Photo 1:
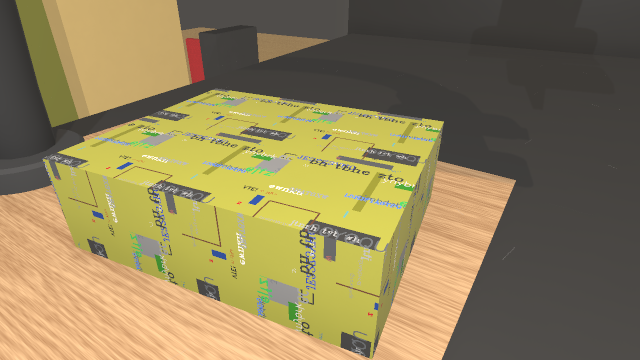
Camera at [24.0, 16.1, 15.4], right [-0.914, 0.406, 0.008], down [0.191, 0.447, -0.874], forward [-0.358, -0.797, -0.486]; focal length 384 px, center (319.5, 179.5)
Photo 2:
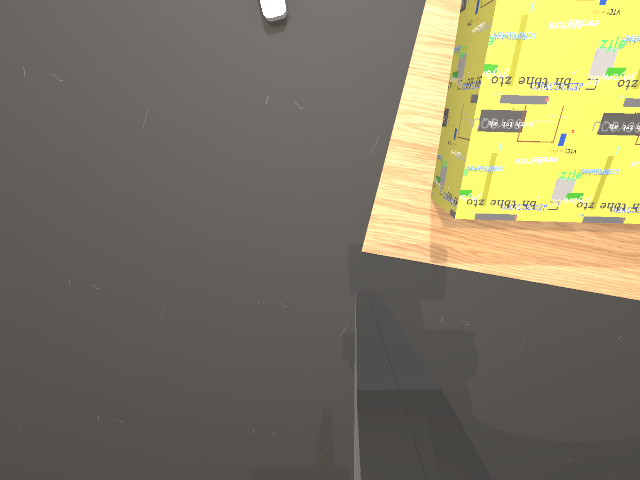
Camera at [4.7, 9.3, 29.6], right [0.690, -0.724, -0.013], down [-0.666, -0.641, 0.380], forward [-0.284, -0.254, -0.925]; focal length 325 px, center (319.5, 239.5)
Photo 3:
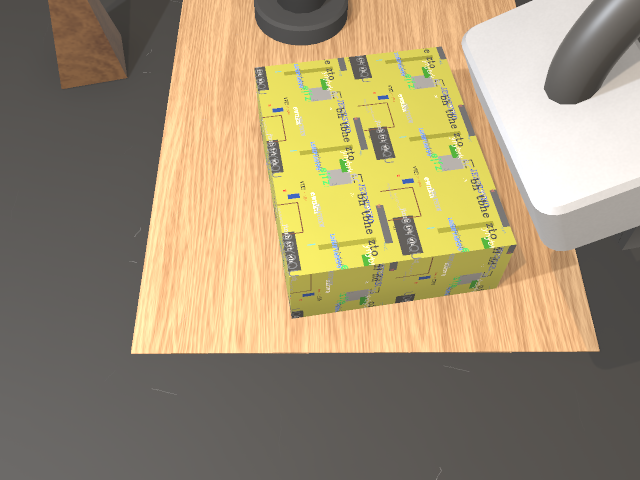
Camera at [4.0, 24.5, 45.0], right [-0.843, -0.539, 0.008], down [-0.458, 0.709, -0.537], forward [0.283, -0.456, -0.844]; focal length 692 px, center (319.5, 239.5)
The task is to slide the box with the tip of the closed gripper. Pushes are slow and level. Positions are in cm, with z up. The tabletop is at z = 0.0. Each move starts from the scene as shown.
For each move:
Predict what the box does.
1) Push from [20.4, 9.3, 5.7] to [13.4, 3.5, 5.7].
It slides, and turns counterclockwise by about 20° (seen from above).
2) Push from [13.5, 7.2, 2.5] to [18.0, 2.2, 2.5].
It slides, and turns clockwise by about 10° (seen from above).
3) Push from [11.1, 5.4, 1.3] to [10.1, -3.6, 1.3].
It slides, and turns counterclockwise by about 20° (seen from above).
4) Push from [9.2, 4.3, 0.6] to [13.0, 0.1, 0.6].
It slides along with almost no turn.
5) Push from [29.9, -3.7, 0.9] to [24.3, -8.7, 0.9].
It slides, and turns clockwise by about 20° (seen from above).
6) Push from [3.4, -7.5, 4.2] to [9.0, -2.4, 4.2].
It slides, and turns clockwise by about 15° (seen from above).
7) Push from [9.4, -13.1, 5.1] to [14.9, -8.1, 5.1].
It slides along with almost no turn.
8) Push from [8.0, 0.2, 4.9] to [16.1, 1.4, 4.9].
It slides, and turns clockwise by about 20° (seen from above).
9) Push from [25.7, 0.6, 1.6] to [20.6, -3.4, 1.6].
It slides along with almost no turn.
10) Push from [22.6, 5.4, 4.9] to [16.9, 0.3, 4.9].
It slides, and turns counterclockwise by about 15° (seen from above).
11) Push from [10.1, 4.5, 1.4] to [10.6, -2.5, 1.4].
It slides, and turns counterclockwise by about 15° (seen from above).
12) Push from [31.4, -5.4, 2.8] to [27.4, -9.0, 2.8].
It slides, and turns clockwise by about 15° (seen from above).
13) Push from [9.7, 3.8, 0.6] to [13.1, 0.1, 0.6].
It slides along with almost no turn.
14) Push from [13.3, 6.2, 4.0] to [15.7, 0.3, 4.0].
It slides along with almost no turn.
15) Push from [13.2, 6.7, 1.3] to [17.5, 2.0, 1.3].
It slides, and turns clockwise by about 10° (seen from above).
